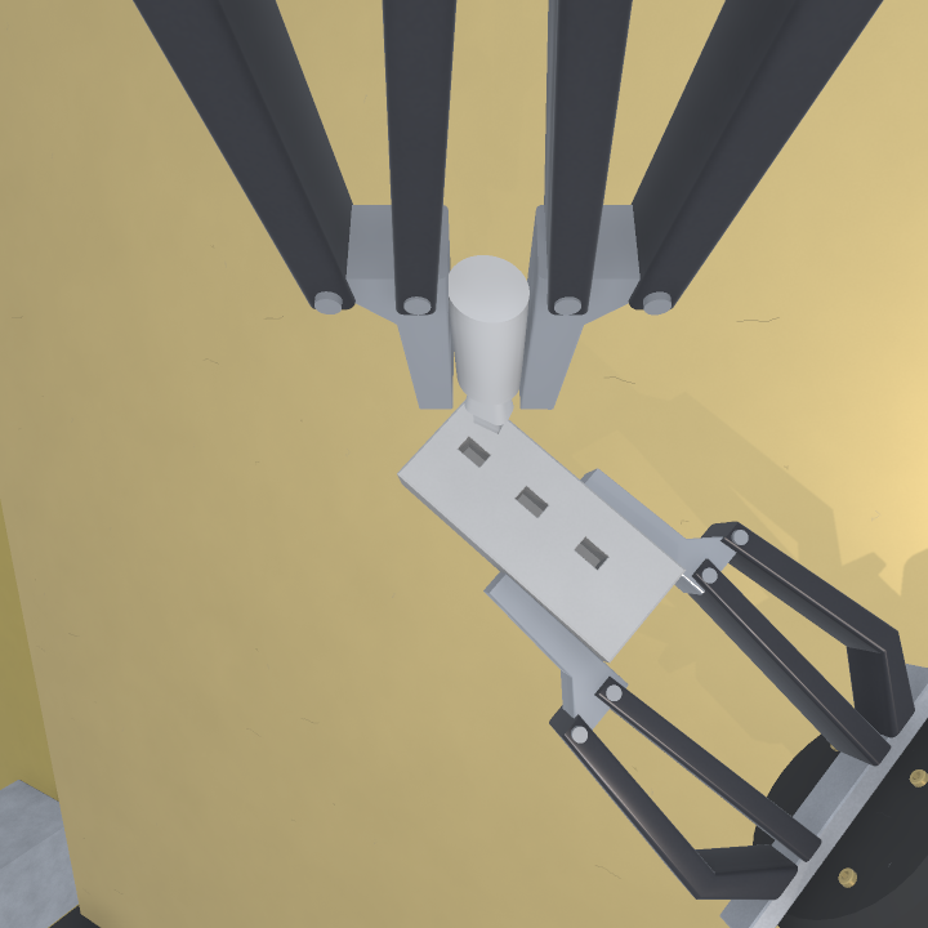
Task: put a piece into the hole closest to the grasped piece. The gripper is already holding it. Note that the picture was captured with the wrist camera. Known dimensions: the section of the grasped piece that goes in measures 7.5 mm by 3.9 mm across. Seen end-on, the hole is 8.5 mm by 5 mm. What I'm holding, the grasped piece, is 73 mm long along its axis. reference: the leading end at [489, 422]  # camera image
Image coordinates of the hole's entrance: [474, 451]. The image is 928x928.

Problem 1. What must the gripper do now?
Tilt the piece's back end 4° toward the bottom of the picture, pivoting on its leading end. Roll it 14° clockwise, as seen from its back end. Shift the piece 4 mm to the left and 4 mm toward the bottom of the picture. Then push it straight in.

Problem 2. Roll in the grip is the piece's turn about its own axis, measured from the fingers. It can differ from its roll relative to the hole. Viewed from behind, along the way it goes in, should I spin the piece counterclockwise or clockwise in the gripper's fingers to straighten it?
counterclockwise

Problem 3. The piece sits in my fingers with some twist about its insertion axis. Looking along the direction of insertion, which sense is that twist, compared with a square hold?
Clockwise

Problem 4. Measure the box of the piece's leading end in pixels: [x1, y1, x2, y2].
[473, 410, 504, 434]

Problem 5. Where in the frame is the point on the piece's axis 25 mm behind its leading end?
[488, 388]

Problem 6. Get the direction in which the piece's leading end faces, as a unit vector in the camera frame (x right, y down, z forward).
[0.04, 0.27, 0.96]

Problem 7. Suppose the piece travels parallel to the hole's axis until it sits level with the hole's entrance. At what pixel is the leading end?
[487, 437]

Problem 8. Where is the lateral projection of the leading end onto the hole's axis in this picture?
[474, 437]
